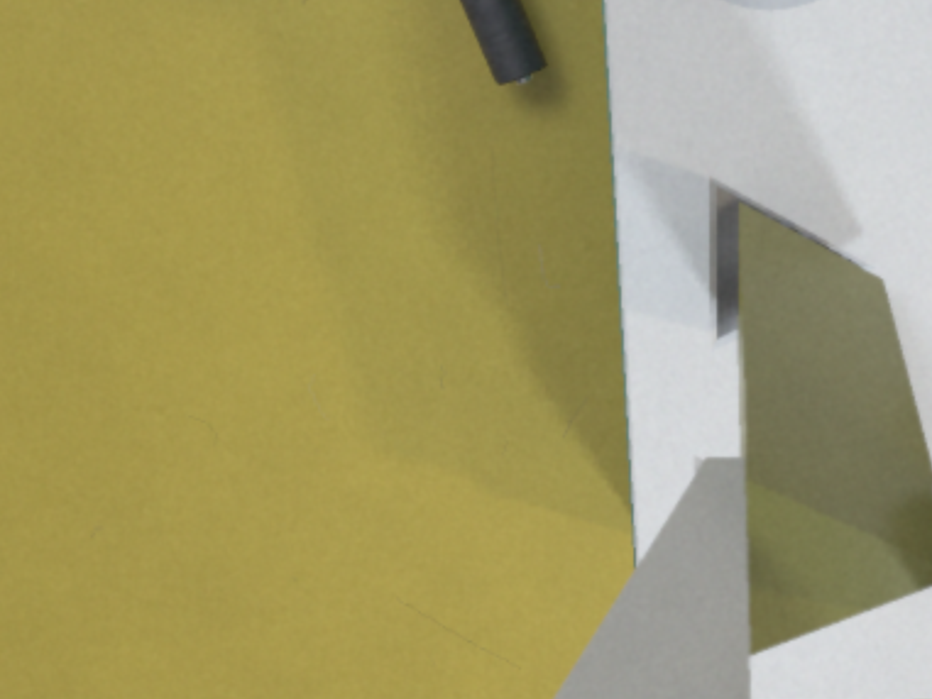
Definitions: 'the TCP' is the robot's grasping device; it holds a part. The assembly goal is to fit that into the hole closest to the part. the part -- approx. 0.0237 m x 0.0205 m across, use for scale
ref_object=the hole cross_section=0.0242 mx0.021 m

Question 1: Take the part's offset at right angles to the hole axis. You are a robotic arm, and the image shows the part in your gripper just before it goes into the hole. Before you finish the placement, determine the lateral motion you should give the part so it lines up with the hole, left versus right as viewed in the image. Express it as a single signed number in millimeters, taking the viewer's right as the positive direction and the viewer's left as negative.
-3 mm
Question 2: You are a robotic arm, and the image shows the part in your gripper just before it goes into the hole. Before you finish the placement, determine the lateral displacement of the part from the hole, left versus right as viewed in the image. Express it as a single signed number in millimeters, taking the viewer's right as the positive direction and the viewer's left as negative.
+3 mm
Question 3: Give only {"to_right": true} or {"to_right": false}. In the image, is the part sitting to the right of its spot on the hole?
{"to_right": true}
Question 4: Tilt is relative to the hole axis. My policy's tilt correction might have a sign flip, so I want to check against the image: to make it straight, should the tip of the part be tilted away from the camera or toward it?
The tip should be tilted away from the camera.
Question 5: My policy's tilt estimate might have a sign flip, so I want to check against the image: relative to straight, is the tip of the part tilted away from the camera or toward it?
The tip is tilted toward the camera.
